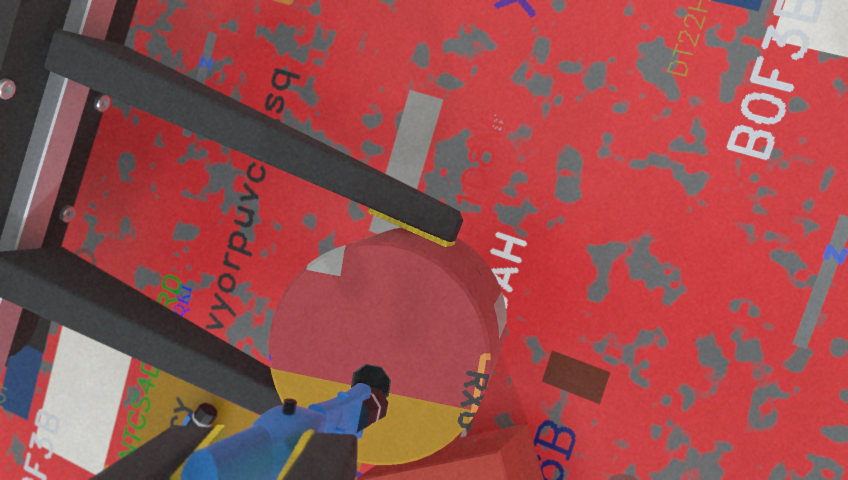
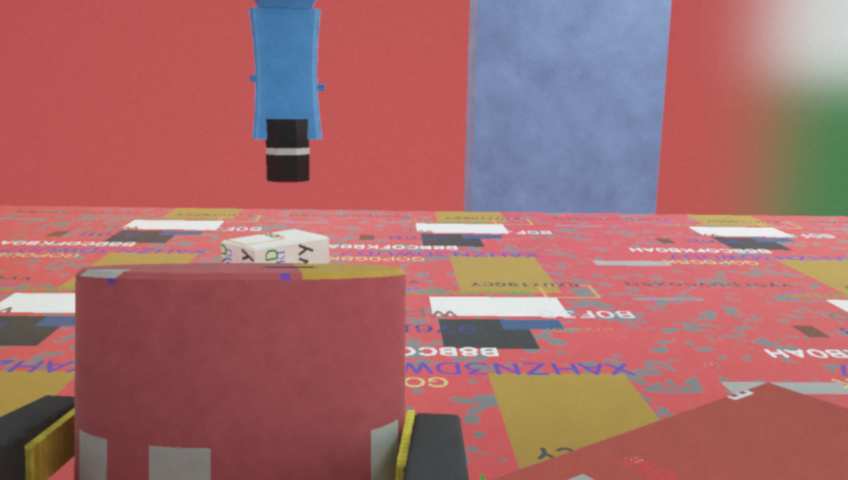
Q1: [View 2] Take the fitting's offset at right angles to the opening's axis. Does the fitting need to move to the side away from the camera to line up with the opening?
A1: No

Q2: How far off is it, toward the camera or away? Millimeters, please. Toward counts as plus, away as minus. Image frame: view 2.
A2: -3.4 mm

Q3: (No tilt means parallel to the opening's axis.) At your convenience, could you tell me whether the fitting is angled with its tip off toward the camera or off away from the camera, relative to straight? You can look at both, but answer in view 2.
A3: Away

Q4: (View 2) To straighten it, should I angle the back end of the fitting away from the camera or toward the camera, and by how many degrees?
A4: Away from the camera, 10 degrees
